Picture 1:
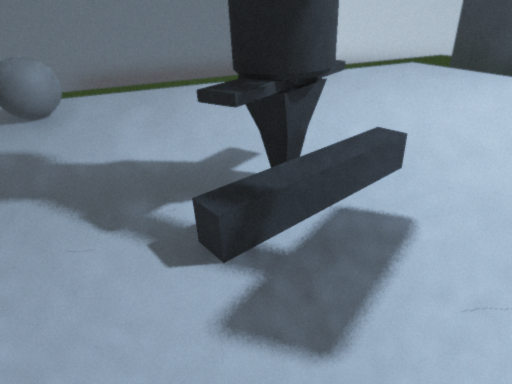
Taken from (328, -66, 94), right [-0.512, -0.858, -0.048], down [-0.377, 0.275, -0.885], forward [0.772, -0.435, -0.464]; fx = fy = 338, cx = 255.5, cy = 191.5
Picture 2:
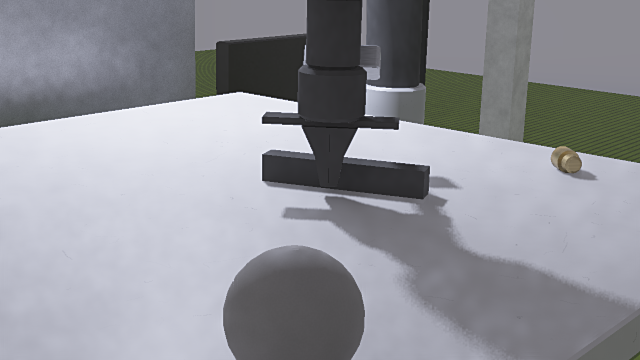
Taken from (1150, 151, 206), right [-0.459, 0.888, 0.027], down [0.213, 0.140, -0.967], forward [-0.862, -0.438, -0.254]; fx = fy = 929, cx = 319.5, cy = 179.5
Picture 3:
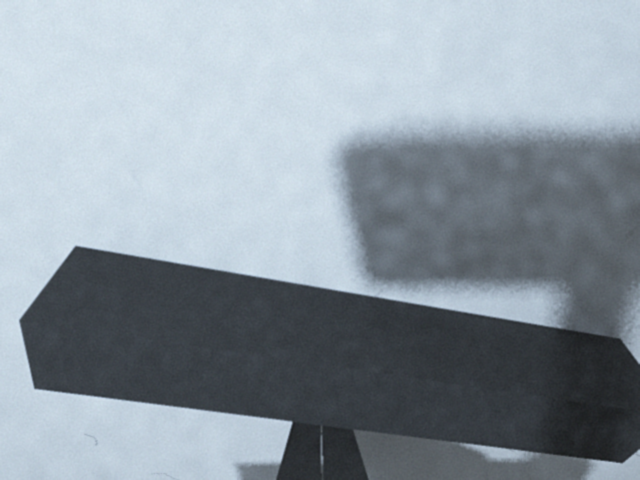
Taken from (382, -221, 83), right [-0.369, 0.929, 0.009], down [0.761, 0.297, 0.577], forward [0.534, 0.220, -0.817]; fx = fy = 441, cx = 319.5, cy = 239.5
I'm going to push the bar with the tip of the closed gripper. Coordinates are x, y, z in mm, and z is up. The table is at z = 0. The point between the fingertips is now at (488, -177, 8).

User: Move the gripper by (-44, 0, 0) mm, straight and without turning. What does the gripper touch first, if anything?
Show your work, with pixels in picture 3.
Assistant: Path of the gripper's tip: (321, 416) to (390, 312)
Height above the table: 8 mm to 8 mm
After 10 mm, a finger hits the bar at (380, 431).
Answer: The bar

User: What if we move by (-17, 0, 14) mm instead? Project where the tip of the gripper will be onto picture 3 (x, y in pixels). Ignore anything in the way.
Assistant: (348, 430)
